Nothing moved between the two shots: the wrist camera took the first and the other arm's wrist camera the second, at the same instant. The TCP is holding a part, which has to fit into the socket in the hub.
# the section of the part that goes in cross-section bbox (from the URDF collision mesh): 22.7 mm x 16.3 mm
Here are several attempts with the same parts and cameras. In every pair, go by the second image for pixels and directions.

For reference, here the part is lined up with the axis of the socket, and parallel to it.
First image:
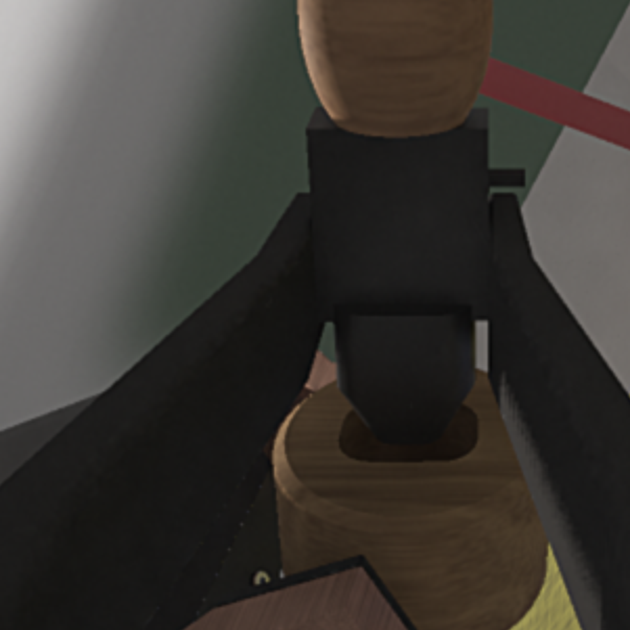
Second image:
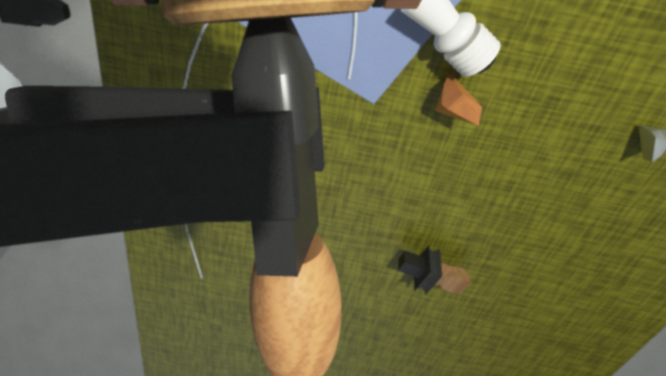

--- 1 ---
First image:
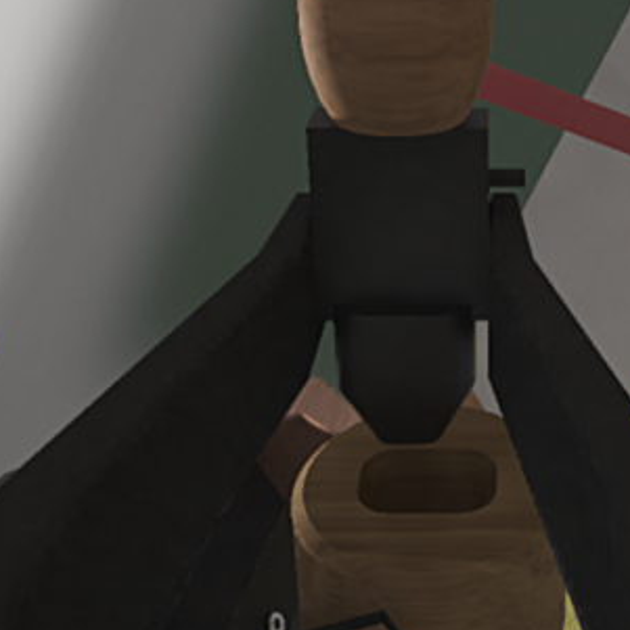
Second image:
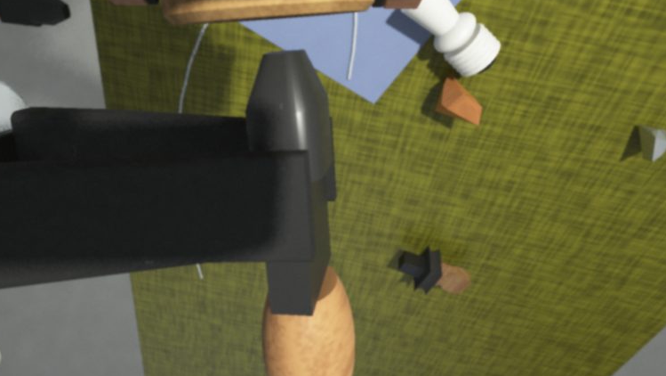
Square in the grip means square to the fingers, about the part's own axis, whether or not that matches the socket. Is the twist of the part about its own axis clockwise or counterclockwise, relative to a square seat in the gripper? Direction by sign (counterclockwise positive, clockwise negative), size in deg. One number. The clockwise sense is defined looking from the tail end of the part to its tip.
0.0

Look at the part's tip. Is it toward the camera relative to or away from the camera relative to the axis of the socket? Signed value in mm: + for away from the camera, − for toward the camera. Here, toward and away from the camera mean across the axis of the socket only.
-4

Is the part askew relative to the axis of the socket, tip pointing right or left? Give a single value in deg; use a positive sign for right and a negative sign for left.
0.0

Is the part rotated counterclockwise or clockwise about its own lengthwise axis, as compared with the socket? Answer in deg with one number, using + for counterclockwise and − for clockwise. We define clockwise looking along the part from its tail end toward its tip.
0.0
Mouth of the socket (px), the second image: (270, 18)
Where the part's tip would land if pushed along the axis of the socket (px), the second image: (281, 16)
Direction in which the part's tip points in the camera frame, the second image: [-0.07, -0.97, -0.21]

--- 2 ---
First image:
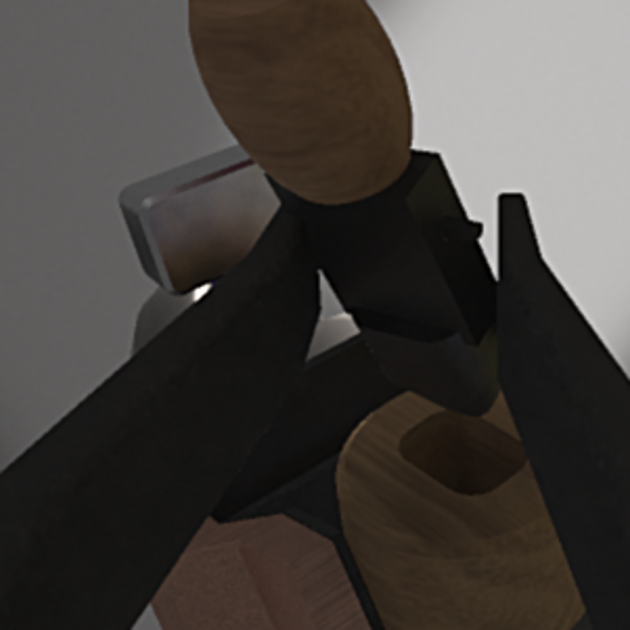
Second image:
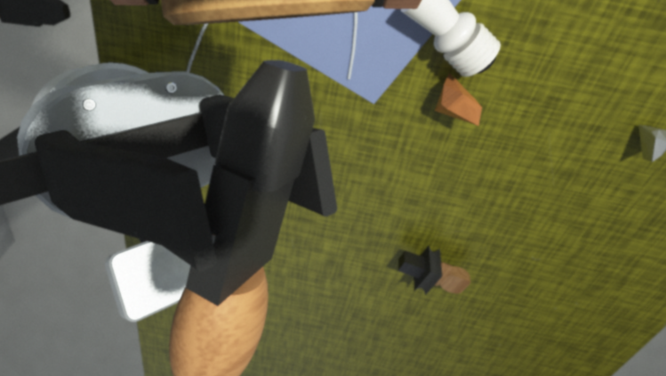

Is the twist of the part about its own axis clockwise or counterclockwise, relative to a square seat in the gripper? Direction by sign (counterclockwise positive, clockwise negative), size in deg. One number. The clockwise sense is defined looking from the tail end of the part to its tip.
-29.1

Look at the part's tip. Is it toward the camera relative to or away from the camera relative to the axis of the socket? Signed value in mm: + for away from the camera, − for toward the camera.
-1

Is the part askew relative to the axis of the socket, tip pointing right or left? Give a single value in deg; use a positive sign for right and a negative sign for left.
19.1

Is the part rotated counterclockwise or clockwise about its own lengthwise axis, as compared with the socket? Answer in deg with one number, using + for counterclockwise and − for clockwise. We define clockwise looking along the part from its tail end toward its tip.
12.6
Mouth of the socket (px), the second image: (270, 18)
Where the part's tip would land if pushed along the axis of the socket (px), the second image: (281, 17)
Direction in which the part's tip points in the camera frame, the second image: [0.26, -0.93, -0.26]

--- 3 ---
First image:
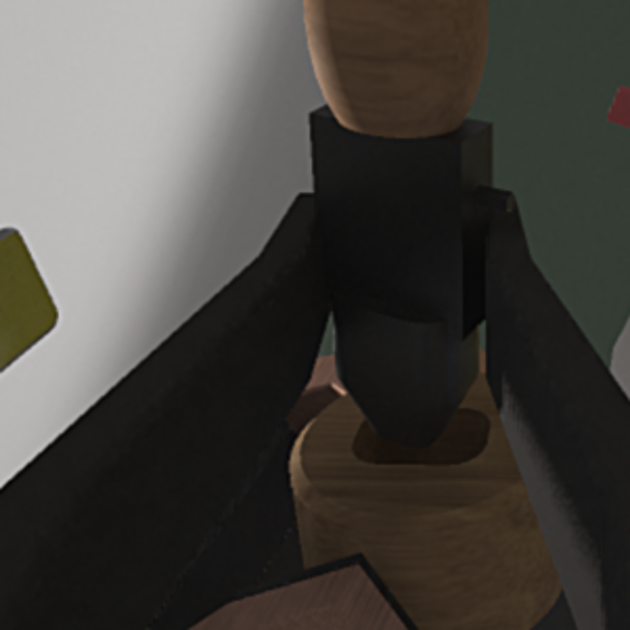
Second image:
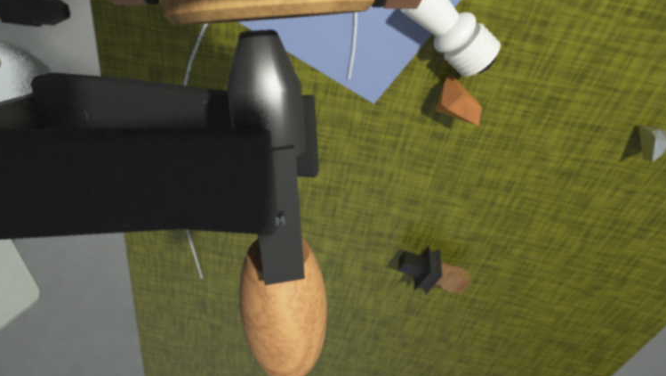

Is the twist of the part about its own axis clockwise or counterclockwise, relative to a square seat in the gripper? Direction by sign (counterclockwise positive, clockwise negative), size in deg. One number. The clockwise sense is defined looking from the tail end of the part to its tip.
-28.0

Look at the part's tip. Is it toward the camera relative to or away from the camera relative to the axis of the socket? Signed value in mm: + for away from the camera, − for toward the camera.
-1

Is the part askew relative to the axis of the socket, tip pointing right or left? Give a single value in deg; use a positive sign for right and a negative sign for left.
0.3

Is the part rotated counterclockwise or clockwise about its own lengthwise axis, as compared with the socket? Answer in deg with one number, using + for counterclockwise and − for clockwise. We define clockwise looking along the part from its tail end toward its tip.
-21.1
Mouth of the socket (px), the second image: (270, 18)
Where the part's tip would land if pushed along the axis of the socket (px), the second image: (256, 19)
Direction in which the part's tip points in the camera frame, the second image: [-0.06, -0.96, -0.28]
